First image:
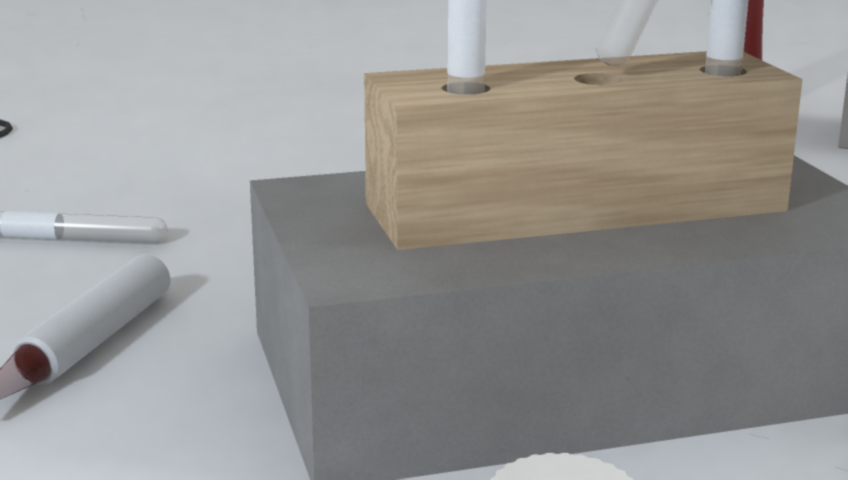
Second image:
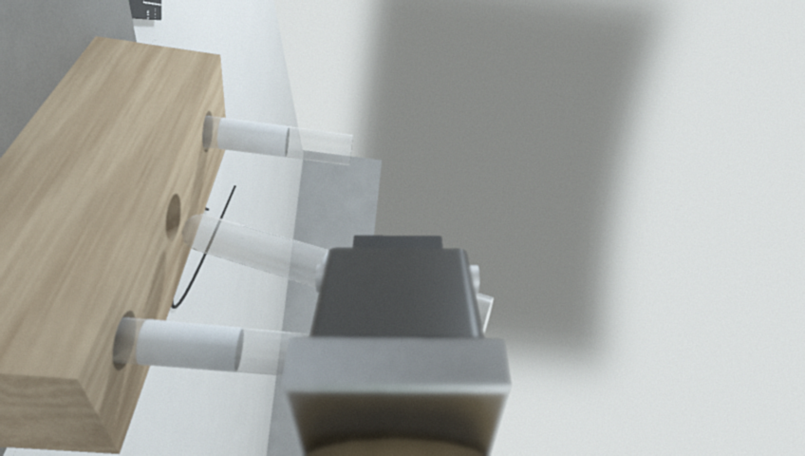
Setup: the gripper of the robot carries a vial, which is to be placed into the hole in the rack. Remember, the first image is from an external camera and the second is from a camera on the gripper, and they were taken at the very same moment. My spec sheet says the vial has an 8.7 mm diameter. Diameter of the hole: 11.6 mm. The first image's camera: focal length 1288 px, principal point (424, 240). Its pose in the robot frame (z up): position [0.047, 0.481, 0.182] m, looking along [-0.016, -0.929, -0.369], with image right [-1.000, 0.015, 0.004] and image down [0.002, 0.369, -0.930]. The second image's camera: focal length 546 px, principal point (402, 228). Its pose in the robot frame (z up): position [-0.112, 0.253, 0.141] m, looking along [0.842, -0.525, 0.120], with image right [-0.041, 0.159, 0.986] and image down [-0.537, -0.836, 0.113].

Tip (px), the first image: (606, 63)
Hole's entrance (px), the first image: (598, 79)
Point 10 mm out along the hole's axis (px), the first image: (600, 38)
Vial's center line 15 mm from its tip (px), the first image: (634, 7)
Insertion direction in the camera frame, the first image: [0.00, 0.93, 0.37]
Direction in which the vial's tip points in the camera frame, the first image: [-0.38, 0.84, 0.40]
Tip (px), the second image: (186, 228)
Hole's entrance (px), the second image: (173, 217)
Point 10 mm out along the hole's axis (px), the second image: (216, 222)
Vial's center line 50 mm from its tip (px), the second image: (383, 286)
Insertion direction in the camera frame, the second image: [-0.99, -0.11, -0.12]
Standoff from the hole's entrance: 0.003 m
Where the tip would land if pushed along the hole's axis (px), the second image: (171, 226)
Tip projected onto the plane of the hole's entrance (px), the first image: (605, 77)
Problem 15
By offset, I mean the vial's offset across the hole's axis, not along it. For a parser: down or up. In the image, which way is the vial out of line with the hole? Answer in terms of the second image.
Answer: down
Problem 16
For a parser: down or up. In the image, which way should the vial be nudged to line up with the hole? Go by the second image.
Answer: up
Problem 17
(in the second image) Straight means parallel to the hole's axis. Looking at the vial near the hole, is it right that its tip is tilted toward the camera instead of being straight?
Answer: No
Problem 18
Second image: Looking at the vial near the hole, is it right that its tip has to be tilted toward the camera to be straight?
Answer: Yes
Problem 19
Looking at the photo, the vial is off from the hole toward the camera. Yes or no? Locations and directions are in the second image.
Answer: Yes
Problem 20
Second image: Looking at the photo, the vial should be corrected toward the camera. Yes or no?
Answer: No
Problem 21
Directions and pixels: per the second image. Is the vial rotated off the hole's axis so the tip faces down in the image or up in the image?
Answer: Up
